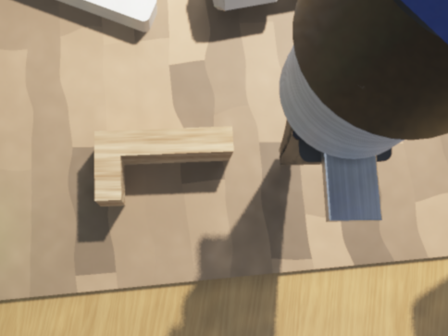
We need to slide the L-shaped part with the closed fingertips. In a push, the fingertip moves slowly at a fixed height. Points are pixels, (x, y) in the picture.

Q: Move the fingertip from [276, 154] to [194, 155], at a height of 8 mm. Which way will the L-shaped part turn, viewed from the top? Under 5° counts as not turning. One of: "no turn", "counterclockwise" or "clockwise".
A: no turn
